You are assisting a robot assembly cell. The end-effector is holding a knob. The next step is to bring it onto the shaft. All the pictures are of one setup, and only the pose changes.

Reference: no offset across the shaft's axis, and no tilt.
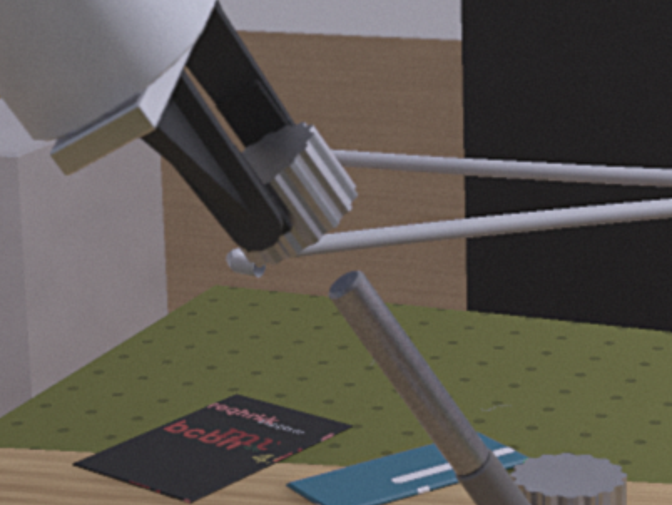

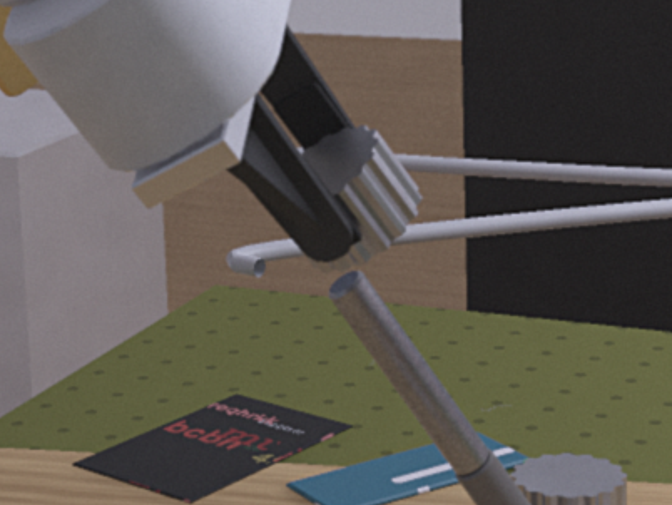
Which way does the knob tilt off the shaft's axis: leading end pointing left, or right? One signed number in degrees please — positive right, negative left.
2

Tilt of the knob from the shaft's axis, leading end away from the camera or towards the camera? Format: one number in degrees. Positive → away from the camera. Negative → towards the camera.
5

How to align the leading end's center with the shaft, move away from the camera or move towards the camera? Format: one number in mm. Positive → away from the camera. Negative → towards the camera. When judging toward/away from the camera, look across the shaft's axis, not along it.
4.3

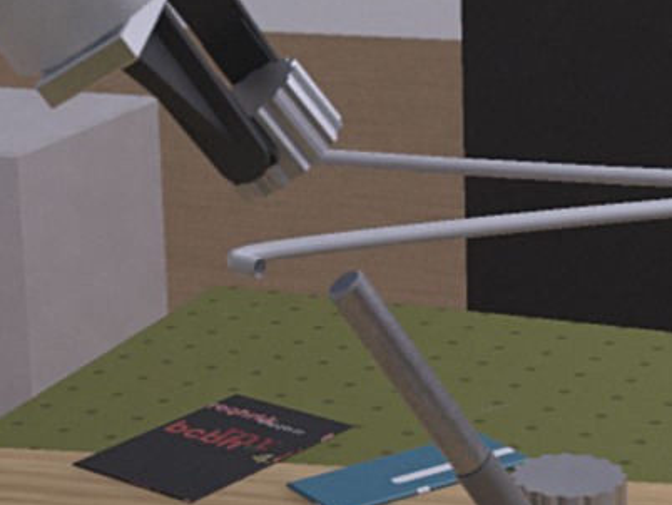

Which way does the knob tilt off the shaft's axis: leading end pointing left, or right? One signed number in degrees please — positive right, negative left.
3

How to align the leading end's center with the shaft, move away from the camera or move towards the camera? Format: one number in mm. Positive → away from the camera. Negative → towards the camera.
-9.4

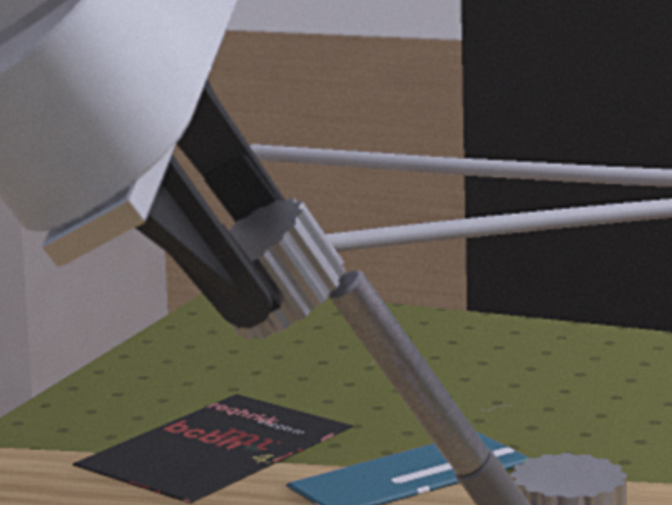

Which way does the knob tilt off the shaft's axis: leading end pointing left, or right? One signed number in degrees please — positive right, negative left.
-1

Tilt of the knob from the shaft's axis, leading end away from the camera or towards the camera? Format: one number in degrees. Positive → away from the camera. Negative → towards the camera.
-1

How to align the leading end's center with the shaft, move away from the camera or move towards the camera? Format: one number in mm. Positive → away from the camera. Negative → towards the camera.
-4.5

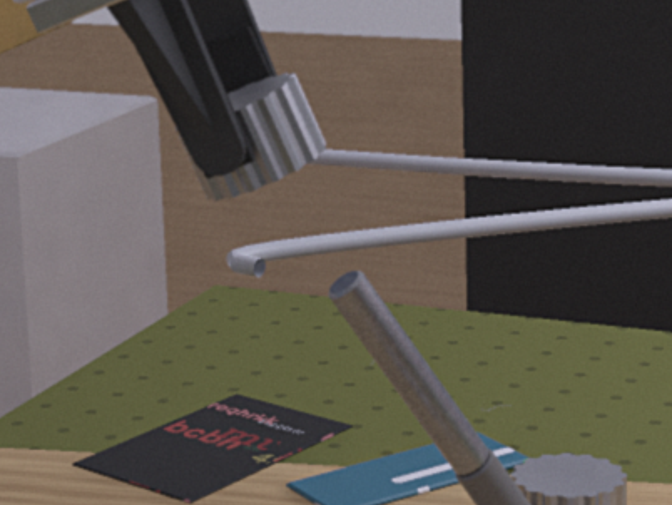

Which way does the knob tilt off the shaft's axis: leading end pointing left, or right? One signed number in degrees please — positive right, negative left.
-11

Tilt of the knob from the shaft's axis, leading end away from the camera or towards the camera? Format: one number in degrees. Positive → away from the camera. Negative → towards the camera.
-8

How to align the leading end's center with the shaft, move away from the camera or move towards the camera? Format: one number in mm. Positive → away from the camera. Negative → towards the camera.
-2.8

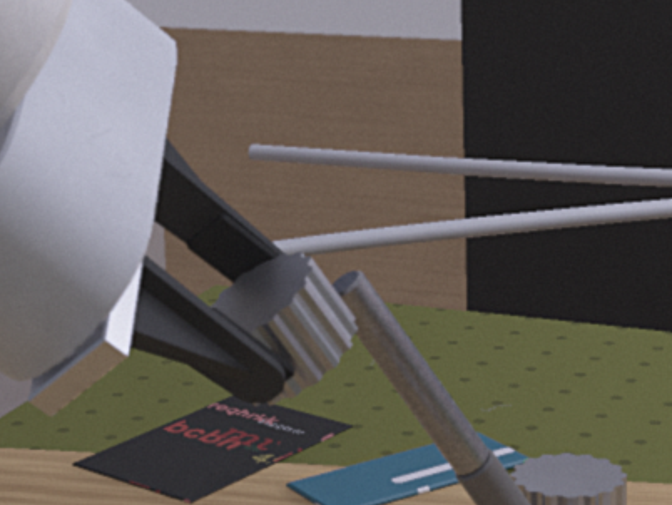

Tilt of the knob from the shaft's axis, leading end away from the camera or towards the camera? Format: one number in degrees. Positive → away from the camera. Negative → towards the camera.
2

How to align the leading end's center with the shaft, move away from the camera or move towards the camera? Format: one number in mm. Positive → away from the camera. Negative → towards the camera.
20.3
